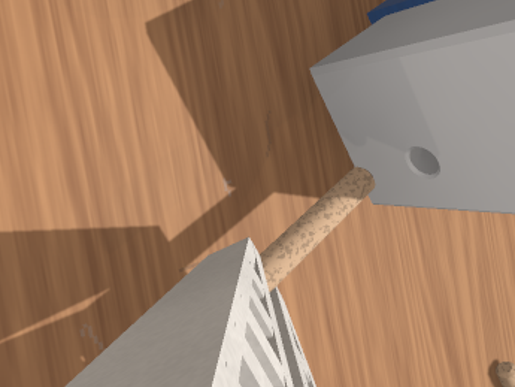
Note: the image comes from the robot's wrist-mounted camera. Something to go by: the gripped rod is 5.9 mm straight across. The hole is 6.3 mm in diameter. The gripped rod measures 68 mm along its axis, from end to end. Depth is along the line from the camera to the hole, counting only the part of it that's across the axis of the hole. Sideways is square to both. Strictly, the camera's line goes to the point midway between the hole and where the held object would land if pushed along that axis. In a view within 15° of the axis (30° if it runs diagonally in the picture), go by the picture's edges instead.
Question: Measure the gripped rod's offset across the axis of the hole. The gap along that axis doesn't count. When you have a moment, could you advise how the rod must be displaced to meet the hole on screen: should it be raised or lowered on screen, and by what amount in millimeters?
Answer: Lowered, 5.9 mm
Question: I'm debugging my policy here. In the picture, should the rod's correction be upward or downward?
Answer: Downward
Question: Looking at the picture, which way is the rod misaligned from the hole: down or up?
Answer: Up
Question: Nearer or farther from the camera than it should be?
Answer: farther
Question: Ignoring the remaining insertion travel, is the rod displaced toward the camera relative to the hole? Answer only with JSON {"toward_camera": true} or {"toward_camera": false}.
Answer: {"toward_camera": false}
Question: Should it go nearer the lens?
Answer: Yes
